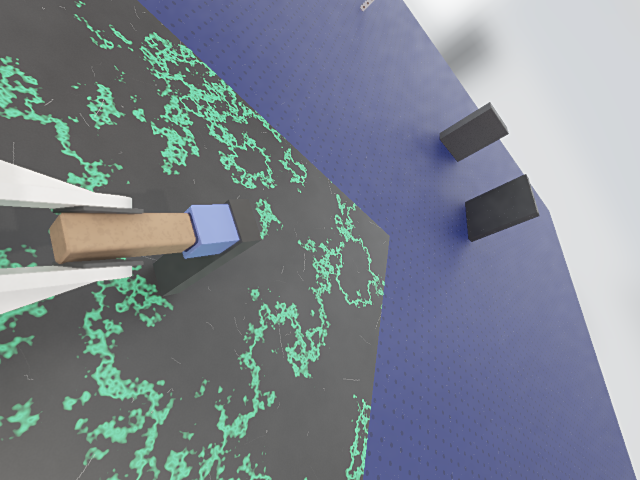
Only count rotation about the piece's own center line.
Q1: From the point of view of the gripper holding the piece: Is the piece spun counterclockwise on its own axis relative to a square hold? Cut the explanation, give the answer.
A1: Yes
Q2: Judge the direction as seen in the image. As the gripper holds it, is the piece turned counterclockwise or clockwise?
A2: Counterclockwise
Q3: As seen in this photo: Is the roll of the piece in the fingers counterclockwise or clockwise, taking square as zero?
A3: Counterclockwise
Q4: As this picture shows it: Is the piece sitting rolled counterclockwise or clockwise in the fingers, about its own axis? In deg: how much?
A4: Counterclockwise, 21°
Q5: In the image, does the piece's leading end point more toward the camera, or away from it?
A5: Away
